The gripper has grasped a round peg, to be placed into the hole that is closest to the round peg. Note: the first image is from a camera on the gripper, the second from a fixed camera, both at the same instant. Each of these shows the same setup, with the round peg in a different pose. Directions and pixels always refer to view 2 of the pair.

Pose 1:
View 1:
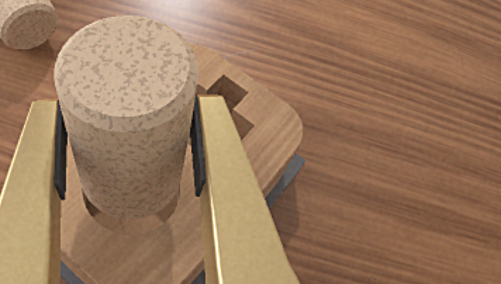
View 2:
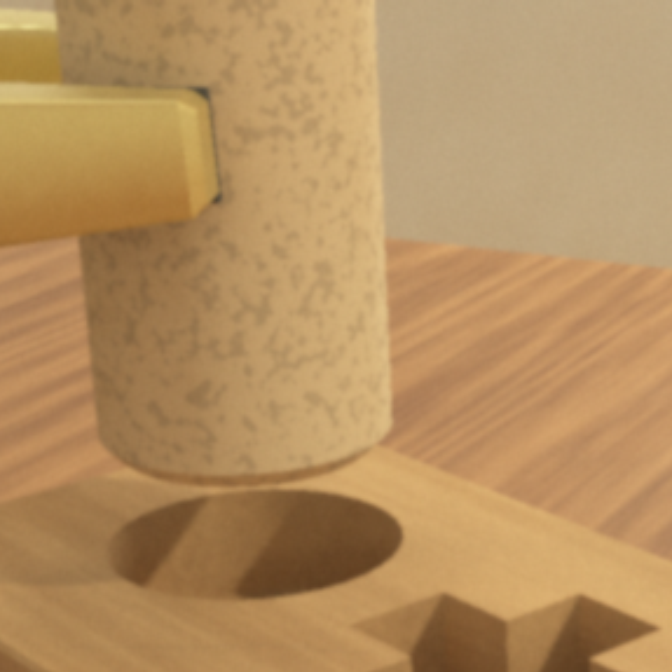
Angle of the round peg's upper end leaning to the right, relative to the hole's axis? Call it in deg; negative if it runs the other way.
0
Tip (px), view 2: (248, 444)
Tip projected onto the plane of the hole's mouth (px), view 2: (255, 540)
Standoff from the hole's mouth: 10.4 mm

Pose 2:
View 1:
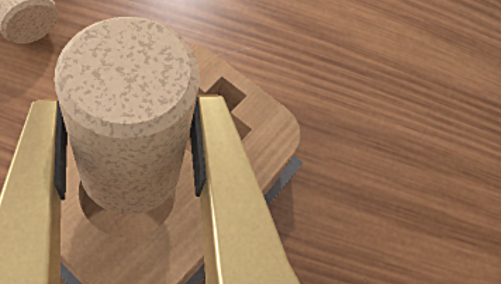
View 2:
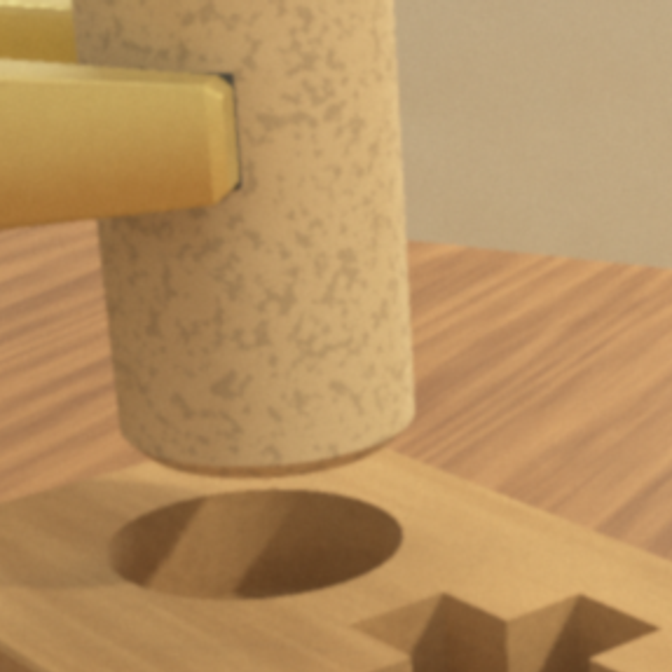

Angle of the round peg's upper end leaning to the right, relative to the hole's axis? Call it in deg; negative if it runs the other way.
-1
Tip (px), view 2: (270, 435)
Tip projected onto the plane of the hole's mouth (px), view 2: (278, 544)
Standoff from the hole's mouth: 11.7 mm
